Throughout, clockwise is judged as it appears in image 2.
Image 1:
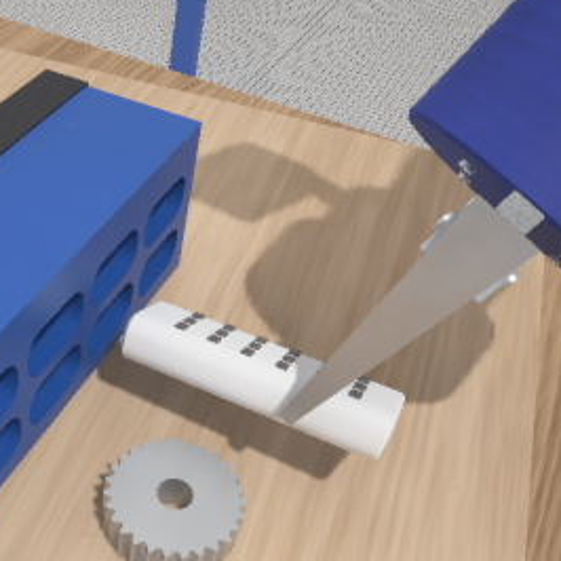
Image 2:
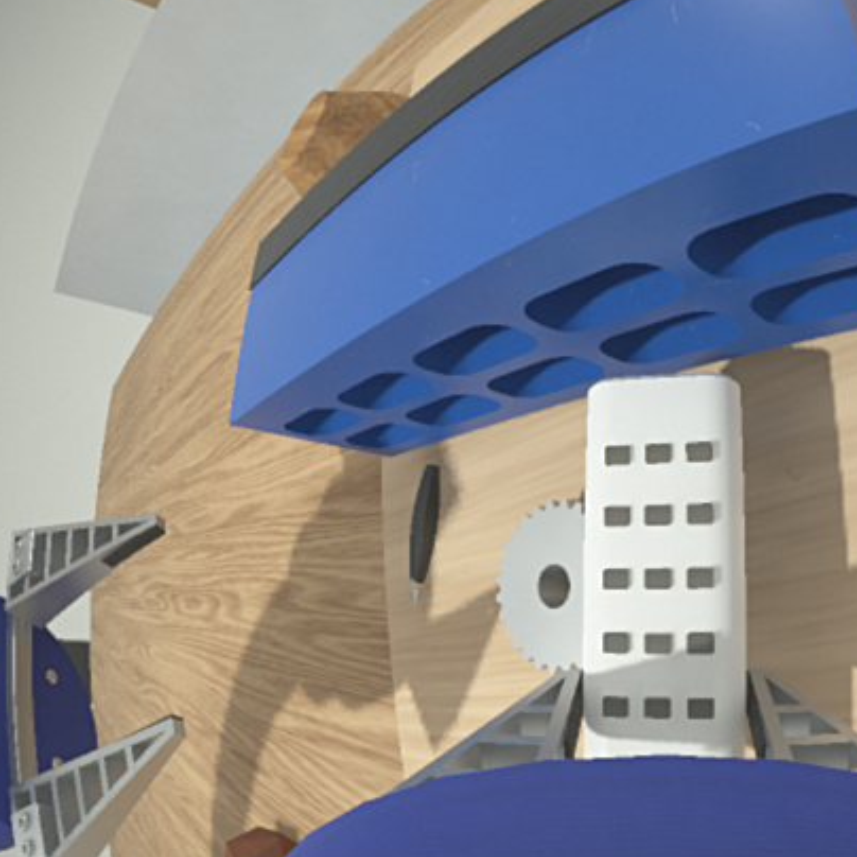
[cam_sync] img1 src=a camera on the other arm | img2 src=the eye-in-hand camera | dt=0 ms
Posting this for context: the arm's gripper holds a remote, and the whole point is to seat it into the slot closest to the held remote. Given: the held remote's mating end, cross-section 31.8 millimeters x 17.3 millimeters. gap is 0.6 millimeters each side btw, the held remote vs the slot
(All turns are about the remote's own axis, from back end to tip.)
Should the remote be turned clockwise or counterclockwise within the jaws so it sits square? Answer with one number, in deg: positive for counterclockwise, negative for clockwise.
-9
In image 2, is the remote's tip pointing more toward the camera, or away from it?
away
